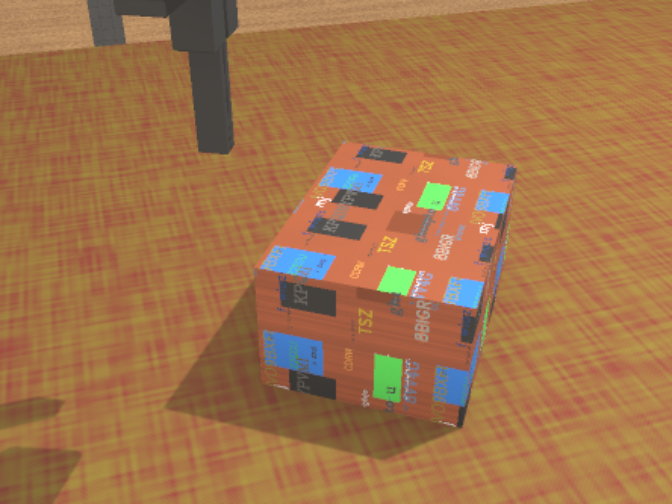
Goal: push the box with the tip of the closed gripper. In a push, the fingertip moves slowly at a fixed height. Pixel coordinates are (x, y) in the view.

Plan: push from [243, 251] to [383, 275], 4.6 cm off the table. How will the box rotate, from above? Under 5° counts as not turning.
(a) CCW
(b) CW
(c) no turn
a
